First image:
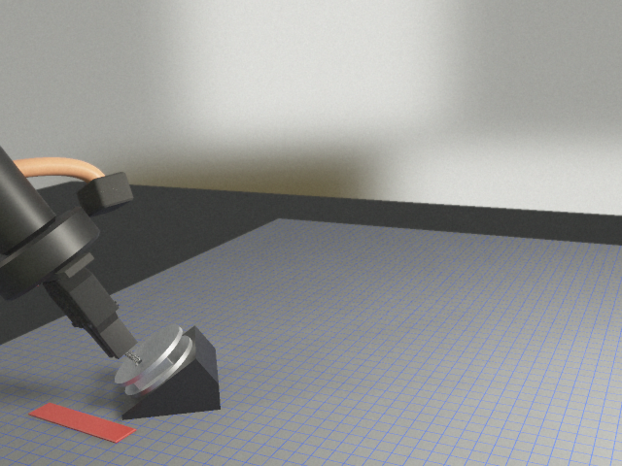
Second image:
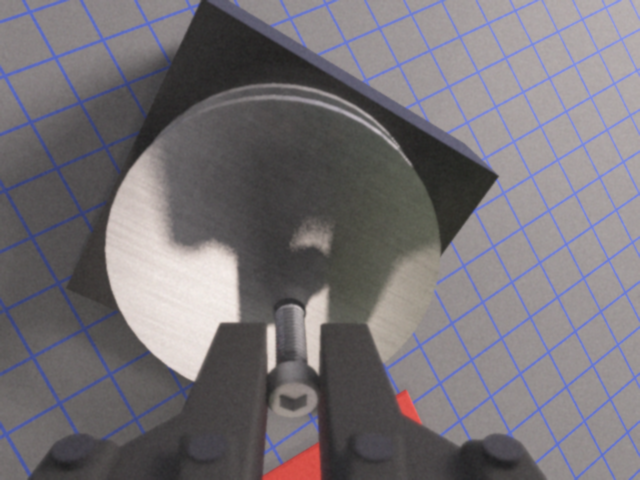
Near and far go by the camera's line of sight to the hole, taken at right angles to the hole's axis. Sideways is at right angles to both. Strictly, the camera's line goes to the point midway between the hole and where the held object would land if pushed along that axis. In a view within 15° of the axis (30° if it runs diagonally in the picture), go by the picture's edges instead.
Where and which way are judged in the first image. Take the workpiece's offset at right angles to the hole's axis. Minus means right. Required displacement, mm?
0.6 mm
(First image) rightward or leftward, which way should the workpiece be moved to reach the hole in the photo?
leftward
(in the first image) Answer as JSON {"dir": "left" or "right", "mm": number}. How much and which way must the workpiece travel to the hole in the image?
{"dir": "left", "mm": 0.6}
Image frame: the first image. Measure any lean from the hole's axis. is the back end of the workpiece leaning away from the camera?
no
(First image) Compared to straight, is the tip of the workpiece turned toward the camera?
No
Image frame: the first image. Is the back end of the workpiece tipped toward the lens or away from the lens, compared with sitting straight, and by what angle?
Toward the lens, 3°
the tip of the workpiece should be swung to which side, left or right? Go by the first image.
left
